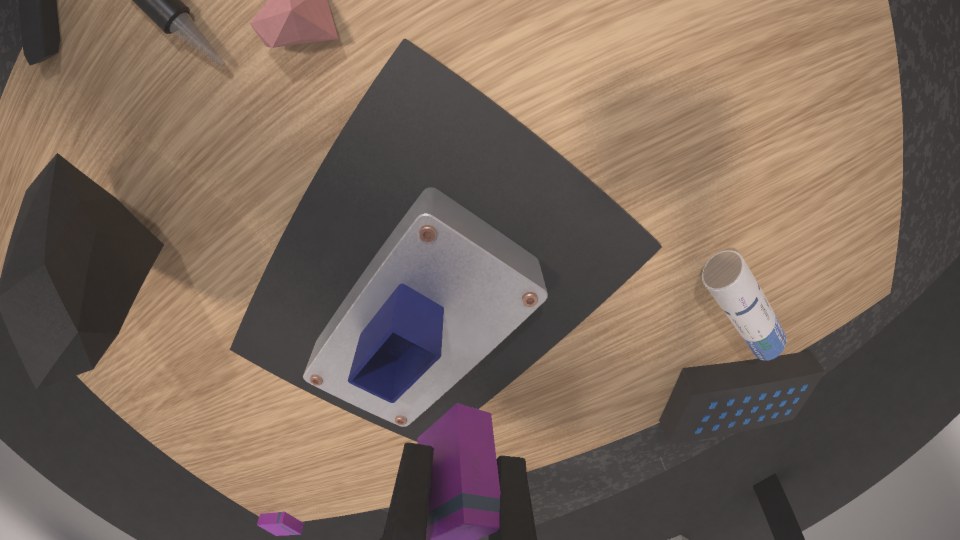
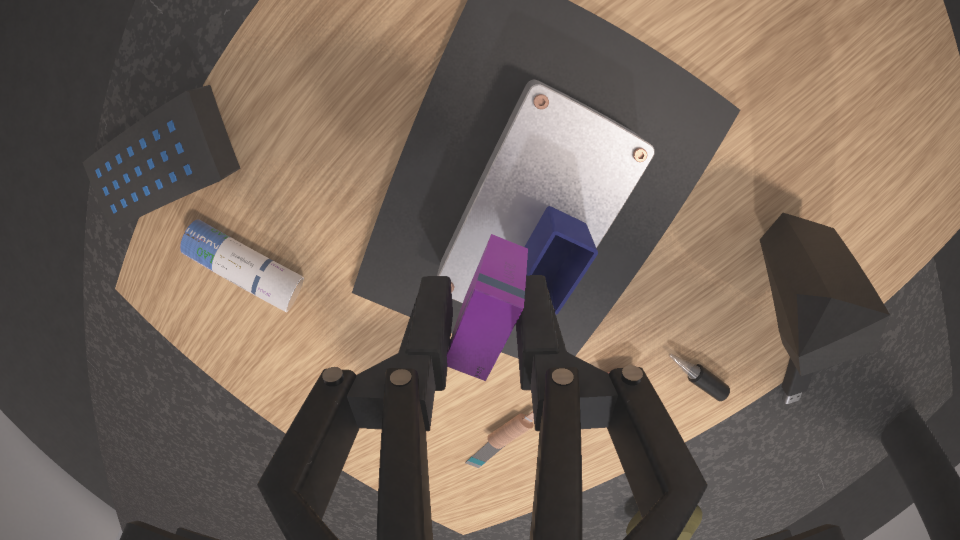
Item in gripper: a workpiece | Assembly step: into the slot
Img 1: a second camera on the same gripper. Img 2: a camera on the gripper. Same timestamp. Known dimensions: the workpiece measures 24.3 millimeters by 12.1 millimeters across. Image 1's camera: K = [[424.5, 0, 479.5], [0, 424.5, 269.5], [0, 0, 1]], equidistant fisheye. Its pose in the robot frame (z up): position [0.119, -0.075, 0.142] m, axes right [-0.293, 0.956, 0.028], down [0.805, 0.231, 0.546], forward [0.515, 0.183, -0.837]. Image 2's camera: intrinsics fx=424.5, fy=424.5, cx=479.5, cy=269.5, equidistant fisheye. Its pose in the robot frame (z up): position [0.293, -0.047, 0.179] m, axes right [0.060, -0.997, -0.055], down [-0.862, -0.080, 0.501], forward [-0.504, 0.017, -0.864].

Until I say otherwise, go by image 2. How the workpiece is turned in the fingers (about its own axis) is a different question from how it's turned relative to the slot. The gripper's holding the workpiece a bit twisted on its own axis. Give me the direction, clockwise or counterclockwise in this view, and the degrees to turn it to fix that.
Counterclockwise, 21.8°

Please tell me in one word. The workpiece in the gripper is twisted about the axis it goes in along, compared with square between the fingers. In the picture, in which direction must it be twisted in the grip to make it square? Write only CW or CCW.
CCW

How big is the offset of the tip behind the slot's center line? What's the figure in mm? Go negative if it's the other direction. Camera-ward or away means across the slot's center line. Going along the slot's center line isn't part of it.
-10.2

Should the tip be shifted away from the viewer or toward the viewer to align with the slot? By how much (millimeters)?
Away, 10.2 mm

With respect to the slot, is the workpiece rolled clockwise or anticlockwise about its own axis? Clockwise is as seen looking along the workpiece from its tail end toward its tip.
Anticlockwise

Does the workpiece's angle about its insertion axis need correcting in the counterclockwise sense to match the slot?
No.

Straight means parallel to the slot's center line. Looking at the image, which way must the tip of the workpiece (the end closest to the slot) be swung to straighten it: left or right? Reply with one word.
left

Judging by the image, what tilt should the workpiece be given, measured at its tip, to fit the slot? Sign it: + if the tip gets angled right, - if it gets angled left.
-3.6°

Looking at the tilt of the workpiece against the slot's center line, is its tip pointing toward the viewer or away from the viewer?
Away

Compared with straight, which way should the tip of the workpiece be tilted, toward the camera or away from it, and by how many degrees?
Toward the camera, 5.5°
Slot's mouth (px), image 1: [392, 369]
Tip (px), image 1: [452, 425]
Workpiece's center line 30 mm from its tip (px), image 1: [457, 516]
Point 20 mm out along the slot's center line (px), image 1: [383, 419]
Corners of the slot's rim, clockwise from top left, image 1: [393, 332], [436, 355], [391, 400], [351, 381]
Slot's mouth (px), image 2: [555, 275]
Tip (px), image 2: [495, 273]
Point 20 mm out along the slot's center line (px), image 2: [561, 308]
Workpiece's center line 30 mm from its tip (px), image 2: [483, 324]
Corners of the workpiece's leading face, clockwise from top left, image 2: [491, 233], [528, 248], [498, 310], [464, 297]
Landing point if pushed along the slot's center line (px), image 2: [496, 254]
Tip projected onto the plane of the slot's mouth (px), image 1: [453, 394]

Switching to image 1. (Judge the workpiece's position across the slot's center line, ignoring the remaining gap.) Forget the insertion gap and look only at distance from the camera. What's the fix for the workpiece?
Move it toward the camera.

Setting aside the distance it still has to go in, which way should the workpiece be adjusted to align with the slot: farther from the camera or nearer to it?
Nearer
